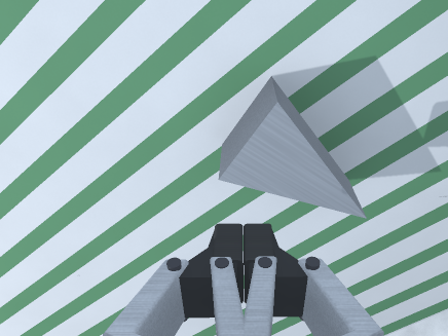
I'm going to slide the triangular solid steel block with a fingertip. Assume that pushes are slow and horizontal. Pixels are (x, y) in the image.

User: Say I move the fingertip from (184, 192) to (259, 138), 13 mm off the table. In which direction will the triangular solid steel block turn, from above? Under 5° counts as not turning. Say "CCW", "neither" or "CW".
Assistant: CW
